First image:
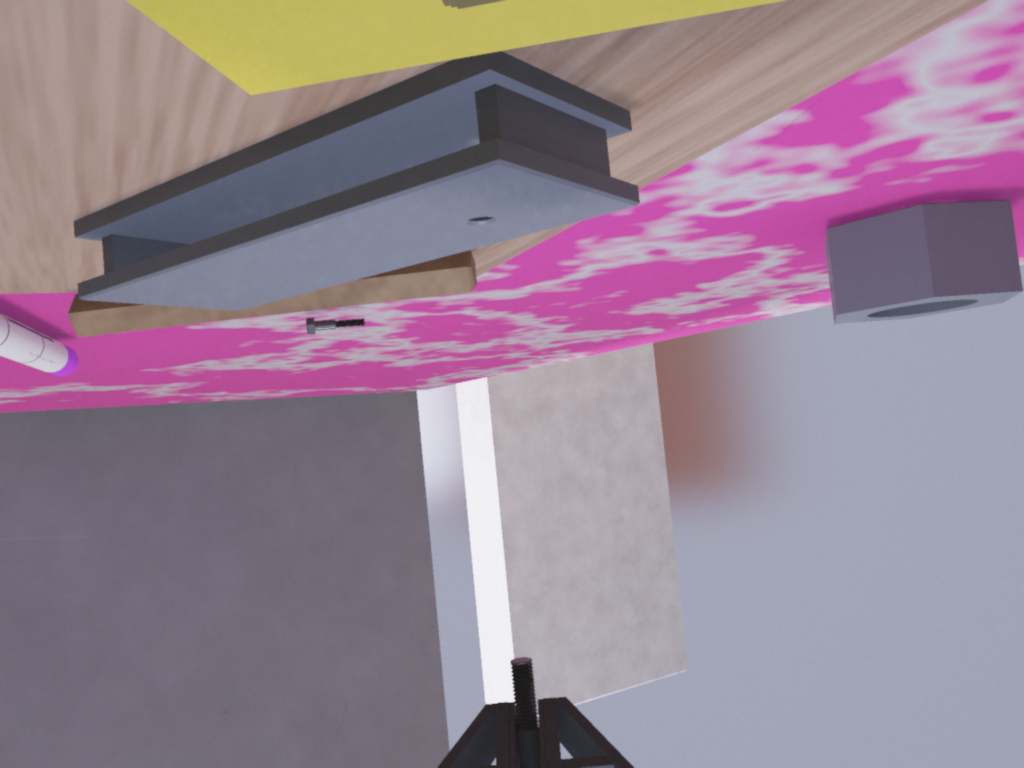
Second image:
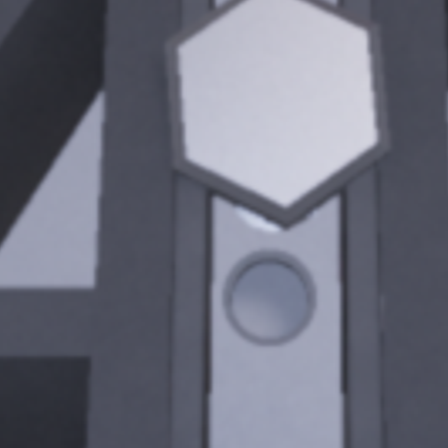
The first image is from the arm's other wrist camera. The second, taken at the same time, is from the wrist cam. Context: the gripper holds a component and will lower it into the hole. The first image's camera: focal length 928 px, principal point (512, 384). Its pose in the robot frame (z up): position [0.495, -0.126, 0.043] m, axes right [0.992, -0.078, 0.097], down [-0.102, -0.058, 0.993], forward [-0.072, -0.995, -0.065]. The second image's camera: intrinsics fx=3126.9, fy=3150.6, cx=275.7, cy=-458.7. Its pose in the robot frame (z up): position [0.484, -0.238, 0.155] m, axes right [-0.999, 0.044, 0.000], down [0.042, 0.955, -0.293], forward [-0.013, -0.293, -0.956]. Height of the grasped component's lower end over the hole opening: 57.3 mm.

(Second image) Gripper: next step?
It's lined up and straight, so guide it straight in.
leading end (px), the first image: (520, 659)
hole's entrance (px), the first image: (481, 220)
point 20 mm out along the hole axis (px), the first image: (495, 370)
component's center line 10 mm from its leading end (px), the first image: (528, 739)
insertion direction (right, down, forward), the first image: [-0.10, -0.99, 0.07]
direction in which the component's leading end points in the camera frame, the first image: [-0.10, -0.99, 0.07]
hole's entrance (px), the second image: (269, 297)
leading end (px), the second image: (276, 174)
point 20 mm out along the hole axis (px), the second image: (268, 263)
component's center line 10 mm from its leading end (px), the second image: (276, 131)
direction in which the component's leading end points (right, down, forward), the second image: [0.00, 0.29, 0.96]
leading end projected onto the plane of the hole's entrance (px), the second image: (276, 306)
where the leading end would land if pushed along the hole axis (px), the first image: (478, 220)
